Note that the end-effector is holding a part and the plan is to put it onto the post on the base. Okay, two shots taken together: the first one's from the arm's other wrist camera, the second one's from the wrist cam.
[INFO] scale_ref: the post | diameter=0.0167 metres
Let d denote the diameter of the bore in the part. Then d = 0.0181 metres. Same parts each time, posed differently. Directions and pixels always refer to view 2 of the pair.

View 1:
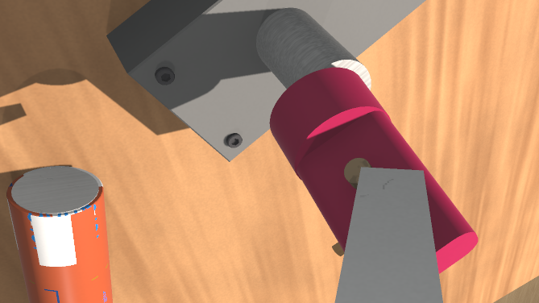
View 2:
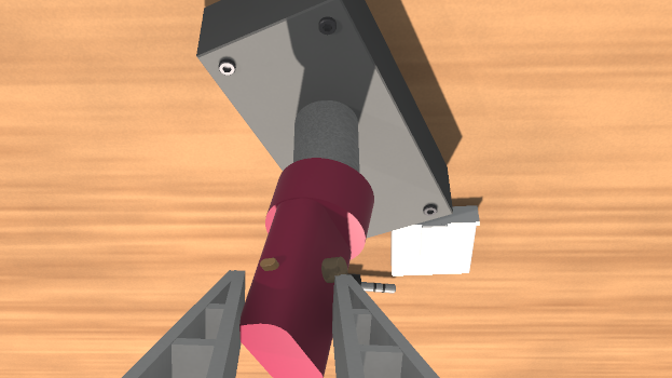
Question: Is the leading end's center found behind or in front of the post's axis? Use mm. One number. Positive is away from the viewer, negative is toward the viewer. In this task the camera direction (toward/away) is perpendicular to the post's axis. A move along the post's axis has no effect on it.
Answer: -6.5

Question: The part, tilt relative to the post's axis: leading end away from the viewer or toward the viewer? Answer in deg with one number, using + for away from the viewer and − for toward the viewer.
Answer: +1
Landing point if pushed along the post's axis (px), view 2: (325,185)
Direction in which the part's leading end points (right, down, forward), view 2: [0.23, -0.78, 0.58]

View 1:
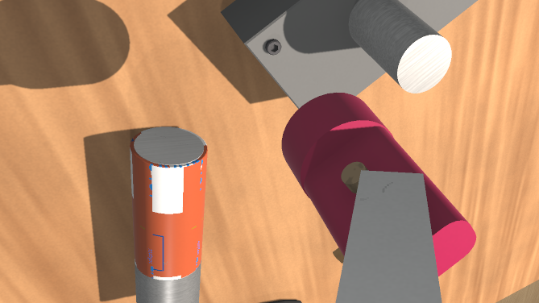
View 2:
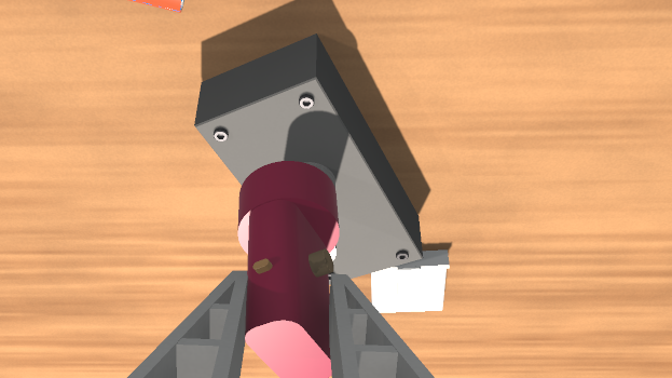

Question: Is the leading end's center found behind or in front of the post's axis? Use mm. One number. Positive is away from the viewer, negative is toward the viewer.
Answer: -32.3

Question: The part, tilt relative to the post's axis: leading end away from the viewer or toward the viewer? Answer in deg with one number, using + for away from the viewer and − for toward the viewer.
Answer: +3
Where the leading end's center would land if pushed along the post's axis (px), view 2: (289,167)
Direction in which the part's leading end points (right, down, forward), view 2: [-0.02, -0.75, 0.66]

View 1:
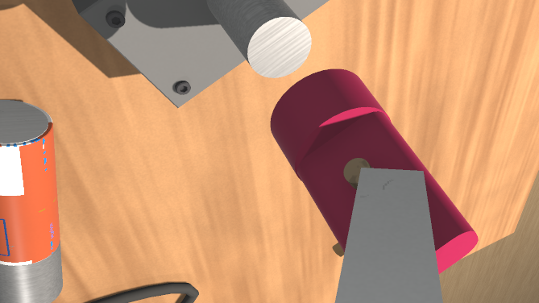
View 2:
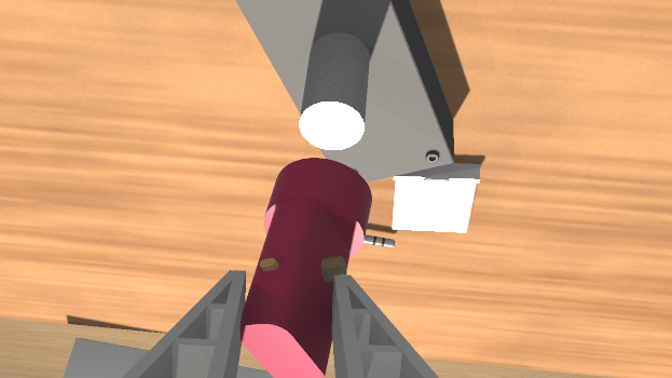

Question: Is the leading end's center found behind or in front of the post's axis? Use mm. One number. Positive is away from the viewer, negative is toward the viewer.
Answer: -2.2

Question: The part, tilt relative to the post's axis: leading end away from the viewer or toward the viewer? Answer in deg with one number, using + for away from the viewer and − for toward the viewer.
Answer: 0
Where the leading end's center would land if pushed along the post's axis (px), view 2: (332,120)
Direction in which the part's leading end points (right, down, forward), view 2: [0.21, -0.78, 0.59]

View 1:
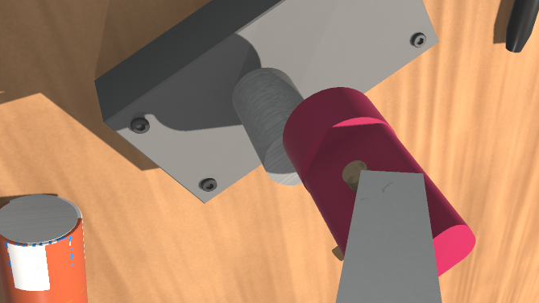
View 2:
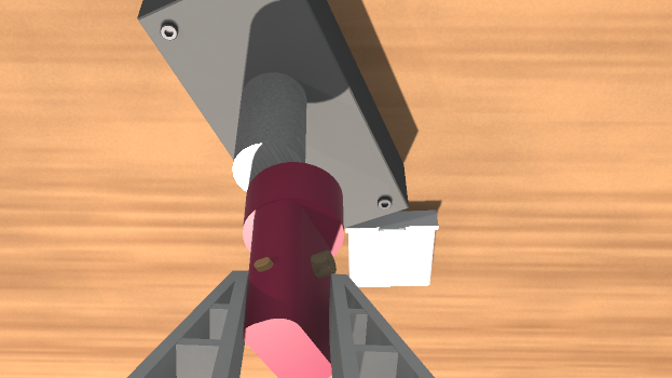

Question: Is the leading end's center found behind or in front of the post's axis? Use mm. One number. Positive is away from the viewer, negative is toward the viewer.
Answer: +7.6

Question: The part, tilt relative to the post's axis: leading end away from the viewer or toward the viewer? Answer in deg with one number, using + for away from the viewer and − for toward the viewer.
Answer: 0
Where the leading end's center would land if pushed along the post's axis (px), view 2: (294,197)
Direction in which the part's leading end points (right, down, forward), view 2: [0.02, -0.74, 0.67]
